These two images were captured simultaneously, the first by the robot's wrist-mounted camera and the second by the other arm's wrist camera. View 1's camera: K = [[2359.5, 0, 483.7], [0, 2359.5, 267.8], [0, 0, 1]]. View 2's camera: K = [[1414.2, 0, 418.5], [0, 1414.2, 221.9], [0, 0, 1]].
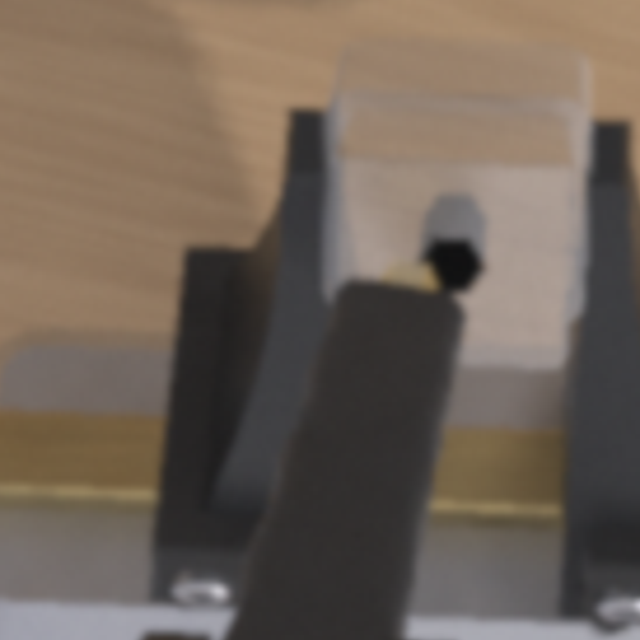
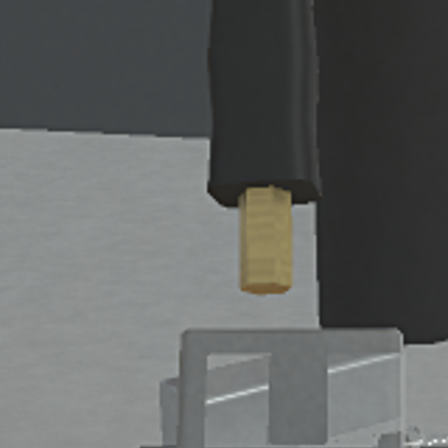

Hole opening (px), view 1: (451, 266)
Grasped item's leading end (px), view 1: (408, 286)
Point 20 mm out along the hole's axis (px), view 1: (439, 384)
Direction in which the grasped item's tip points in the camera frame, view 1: [0.07, -0.37, 0.93]
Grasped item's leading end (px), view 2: (266, 289)
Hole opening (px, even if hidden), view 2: (299, 342)
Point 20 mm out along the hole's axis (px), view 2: (303, 133)
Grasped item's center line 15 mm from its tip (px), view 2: (264, 137)
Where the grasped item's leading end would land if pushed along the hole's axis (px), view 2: (265, 343)
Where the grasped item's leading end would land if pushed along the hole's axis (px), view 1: (411, 259)

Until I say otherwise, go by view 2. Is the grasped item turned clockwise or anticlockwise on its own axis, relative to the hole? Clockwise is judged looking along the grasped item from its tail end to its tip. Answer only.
Clockwise

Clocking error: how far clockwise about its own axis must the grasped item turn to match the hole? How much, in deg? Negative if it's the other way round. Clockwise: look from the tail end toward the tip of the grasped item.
-7

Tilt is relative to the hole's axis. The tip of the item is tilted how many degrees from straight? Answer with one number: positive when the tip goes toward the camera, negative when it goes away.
+4°

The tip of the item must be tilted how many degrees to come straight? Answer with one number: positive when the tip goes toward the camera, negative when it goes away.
-4°

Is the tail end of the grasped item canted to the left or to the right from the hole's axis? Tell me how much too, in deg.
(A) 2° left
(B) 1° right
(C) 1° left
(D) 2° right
A

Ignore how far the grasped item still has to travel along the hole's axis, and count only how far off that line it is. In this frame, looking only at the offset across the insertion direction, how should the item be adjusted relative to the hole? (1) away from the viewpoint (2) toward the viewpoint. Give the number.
2

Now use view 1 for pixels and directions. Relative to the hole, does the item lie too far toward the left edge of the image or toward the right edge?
It lies too far toward the left edge.

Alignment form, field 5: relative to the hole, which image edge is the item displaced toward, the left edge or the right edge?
Left edge
